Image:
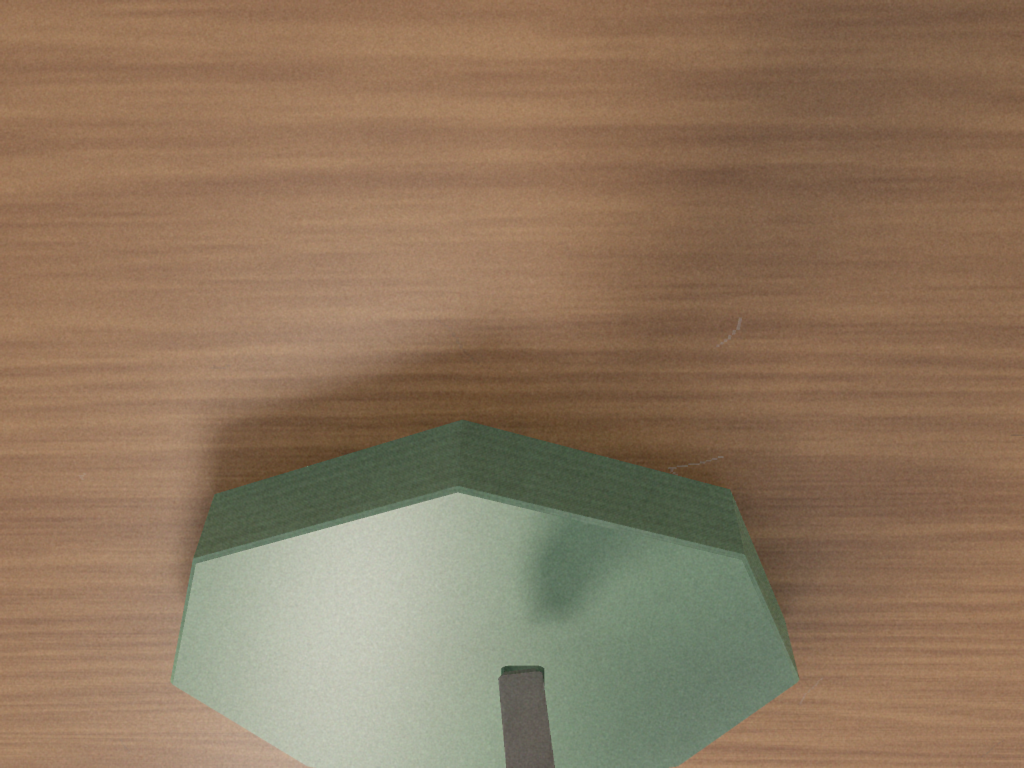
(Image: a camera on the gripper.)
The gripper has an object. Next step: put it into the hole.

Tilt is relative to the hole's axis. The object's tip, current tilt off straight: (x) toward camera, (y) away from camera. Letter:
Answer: y
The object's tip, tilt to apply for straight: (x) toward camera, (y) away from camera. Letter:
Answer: x
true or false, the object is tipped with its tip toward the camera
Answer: false
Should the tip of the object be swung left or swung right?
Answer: It should be swung right.
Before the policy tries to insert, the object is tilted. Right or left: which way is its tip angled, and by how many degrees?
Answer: Left, 6 degrees
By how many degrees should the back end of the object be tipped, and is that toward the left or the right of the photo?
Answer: 6°, toward the left.
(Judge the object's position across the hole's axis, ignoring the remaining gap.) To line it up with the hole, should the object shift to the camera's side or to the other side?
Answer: the other side
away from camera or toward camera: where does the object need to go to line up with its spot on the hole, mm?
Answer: away from camera, 15.9 mm
